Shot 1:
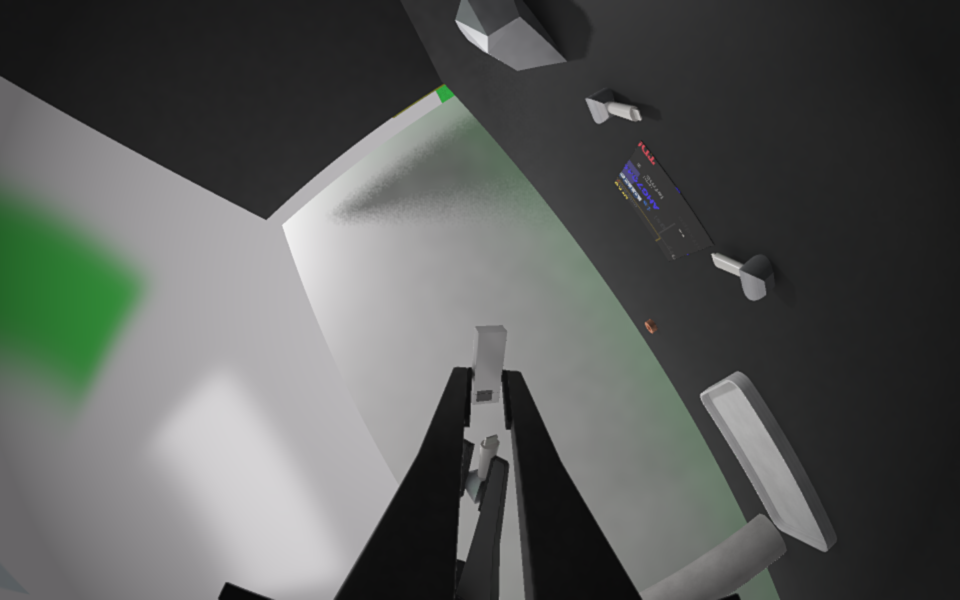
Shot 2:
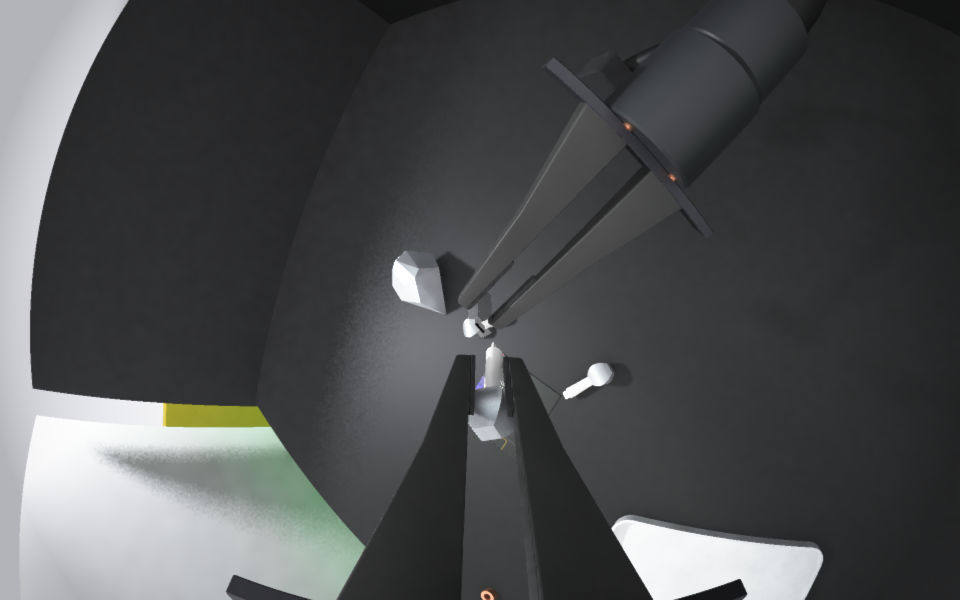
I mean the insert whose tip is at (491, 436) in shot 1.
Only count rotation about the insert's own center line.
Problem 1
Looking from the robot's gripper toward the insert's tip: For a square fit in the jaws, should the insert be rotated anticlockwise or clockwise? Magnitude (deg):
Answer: 26° clockwise

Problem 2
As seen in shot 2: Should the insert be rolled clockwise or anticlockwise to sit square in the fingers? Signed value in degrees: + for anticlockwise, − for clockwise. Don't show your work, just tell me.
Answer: -26
